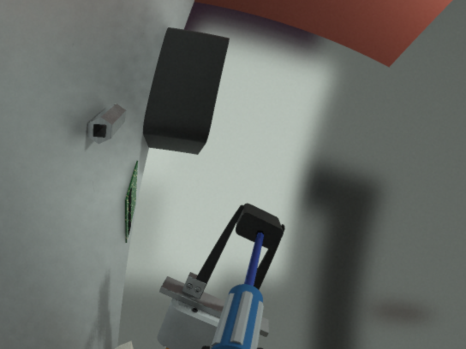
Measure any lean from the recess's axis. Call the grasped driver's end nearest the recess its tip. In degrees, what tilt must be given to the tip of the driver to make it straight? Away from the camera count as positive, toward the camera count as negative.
+8.7°

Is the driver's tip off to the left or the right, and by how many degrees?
The right, 8.0°
